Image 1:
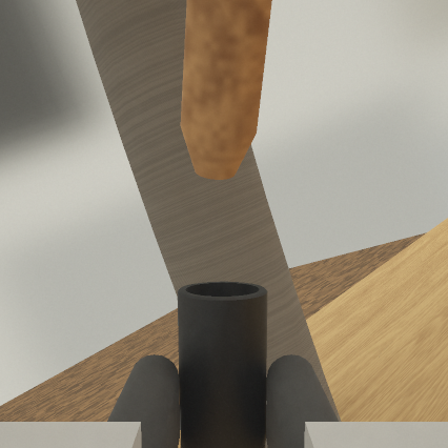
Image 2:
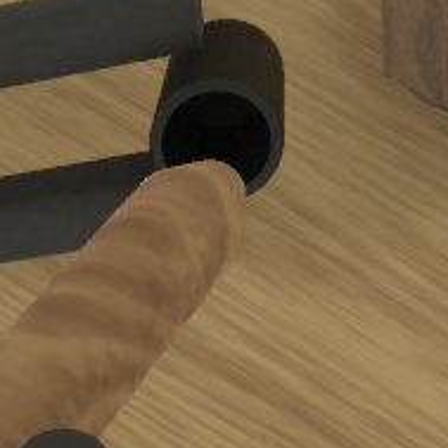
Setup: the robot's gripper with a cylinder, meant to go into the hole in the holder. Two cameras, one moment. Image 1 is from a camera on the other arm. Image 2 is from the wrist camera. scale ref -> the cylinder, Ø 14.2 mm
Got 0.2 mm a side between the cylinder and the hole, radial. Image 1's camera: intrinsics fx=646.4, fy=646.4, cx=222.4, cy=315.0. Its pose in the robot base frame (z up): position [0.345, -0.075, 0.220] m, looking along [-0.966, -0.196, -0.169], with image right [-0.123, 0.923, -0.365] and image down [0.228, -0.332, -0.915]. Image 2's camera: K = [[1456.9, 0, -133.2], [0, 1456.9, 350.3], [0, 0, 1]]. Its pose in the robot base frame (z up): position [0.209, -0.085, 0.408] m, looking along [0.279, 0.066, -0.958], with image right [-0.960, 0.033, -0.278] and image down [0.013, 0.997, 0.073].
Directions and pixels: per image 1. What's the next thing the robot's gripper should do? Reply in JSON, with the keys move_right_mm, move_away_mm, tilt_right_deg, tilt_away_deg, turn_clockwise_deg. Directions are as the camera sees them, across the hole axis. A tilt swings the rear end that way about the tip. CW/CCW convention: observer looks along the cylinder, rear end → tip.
{"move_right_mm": 1.3, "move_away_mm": -1.0, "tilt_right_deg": -5, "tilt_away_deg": 21, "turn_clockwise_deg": 0}

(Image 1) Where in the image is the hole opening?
(222, 289)

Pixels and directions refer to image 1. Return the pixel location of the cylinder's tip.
(215, 171)

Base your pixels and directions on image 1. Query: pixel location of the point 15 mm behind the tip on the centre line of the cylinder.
(221, 92)

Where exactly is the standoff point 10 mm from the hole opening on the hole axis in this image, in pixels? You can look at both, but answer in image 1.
(222, 239)

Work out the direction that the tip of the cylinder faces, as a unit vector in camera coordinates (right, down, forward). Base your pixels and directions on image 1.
[-0.09, 0.83, 0.55]

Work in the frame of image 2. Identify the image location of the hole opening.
(215, 143)

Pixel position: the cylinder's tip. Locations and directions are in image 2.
(214, 189)

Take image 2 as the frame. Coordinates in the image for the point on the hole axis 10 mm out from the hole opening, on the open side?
(212, 166)

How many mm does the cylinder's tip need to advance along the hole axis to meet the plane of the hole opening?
23 mm

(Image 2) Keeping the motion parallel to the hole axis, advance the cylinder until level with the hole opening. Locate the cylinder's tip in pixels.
(221, 132)

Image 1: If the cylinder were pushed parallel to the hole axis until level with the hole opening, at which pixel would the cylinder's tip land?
(215, 288)

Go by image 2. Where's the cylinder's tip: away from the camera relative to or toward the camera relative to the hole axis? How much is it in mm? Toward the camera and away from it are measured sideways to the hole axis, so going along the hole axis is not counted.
2 mm toward
